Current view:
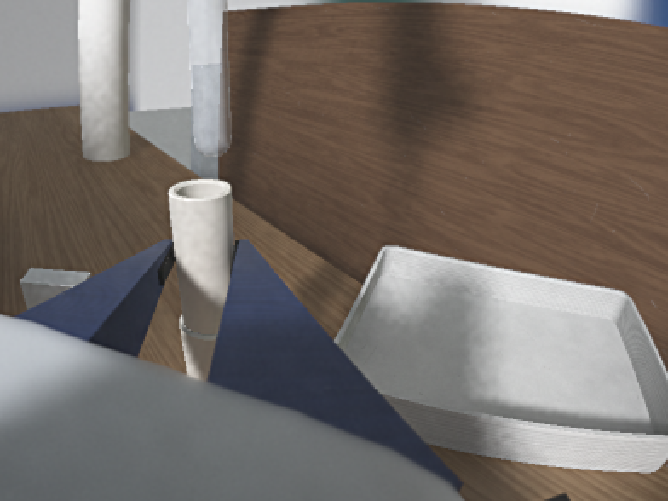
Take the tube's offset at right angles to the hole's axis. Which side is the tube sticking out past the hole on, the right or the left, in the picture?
right
